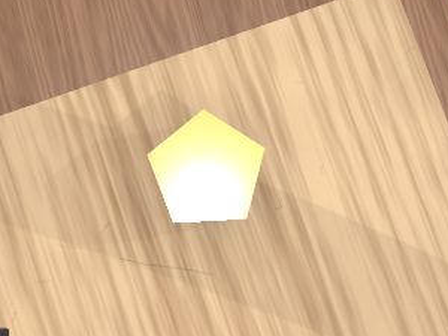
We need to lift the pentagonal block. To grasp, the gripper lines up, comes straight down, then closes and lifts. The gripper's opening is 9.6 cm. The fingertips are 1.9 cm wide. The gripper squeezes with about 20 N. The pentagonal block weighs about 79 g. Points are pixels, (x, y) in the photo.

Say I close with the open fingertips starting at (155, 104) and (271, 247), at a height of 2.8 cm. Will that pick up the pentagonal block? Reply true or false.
true
